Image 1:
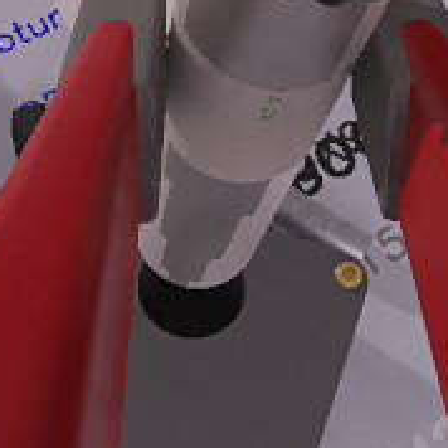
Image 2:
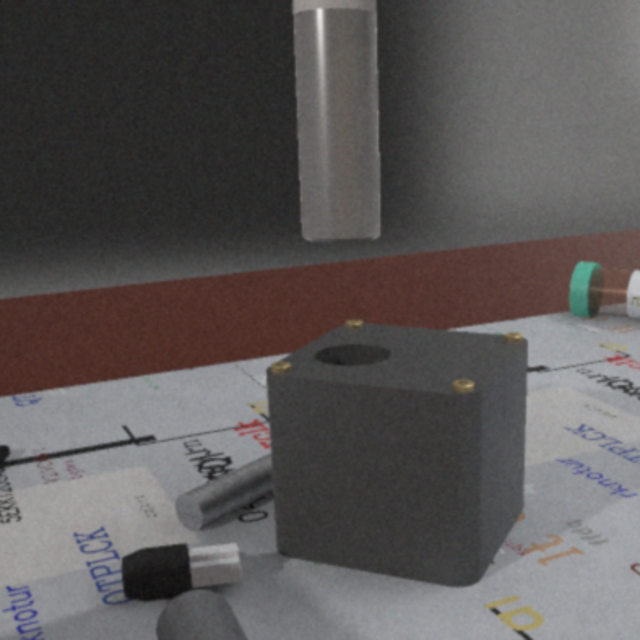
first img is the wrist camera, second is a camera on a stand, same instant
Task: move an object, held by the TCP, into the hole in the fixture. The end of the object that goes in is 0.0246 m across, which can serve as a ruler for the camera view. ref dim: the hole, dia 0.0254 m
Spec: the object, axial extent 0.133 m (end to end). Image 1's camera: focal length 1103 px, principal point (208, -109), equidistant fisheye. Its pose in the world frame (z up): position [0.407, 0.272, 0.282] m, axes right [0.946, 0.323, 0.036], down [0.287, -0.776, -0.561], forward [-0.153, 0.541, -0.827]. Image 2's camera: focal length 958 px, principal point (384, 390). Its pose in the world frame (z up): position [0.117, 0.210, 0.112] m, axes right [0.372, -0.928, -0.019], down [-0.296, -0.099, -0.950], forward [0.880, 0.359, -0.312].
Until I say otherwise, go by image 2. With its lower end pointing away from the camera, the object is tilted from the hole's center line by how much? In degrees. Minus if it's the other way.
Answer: -4

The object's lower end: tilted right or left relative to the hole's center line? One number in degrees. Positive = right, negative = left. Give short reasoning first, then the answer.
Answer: Lower end at (341, 238)
50 mm back along its center line: (336, 71)
If it were straight, that would be at (336, 70)
The difference has a component of 0.6 px right
At about 3.34 px/mm, that's 0.6 / 3.34 = 0.2 mm
Its rear end leans asin(0.2 / 50) = 0° that way
Final answer: 0
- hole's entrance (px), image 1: (192, 286)
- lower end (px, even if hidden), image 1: (196, 231)
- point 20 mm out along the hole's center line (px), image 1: (194, 265)
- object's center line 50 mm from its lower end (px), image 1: (227, 143)
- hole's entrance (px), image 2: (352, 354)
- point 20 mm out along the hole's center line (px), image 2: (350, 294)
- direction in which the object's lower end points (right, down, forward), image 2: [0.02, 0.97, 0.24]
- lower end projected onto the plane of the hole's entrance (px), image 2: (345, 354)
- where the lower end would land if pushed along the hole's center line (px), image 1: (192, 276)
